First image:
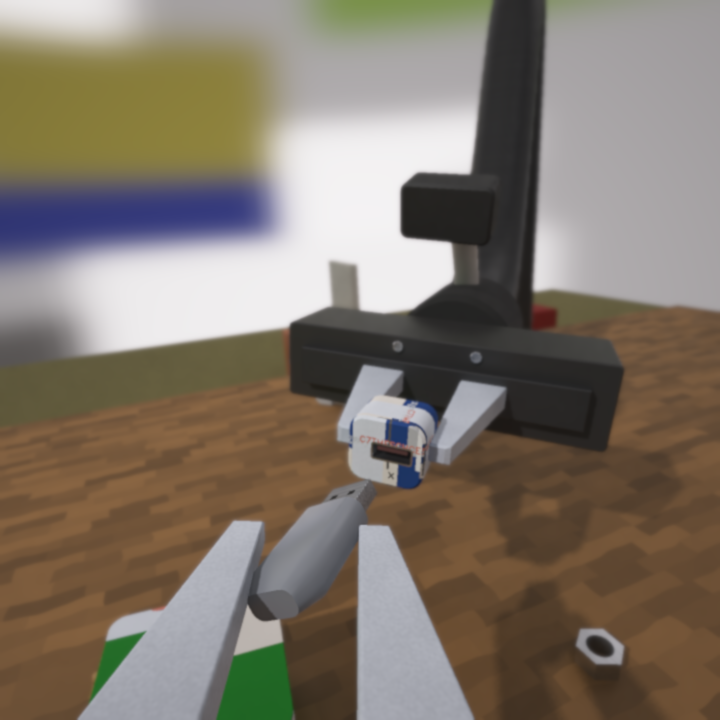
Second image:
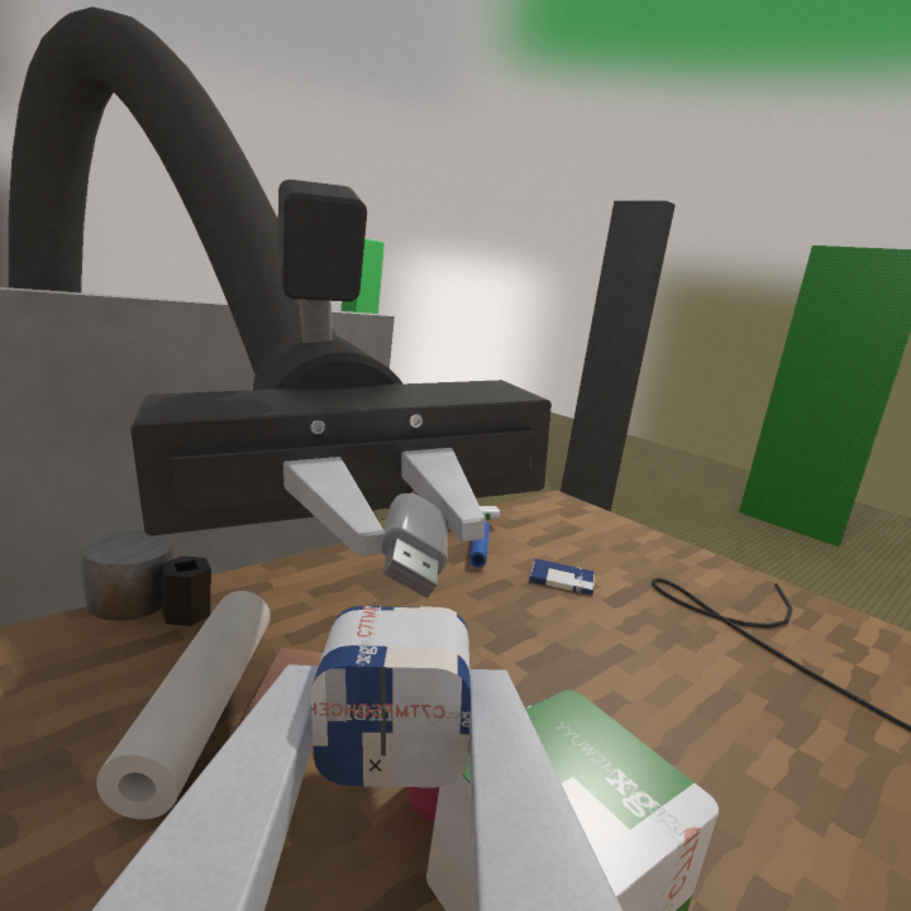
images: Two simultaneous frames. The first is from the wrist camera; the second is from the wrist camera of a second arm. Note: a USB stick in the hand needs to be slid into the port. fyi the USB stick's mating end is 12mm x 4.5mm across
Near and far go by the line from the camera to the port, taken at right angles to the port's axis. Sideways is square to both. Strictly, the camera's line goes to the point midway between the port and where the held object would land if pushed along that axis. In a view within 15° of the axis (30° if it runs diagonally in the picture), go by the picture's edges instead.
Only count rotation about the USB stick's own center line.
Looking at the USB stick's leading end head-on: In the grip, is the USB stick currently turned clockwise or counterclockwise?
Clockwise

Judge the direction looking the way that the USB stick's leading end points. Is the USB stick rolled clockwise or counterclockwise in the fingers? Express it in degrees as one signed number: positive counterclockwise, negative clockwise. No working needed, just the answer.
+30

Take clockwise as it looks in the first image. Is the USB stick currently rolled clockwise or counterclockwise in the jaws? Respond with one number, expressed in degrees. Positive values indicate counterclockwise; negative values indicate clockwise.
+30
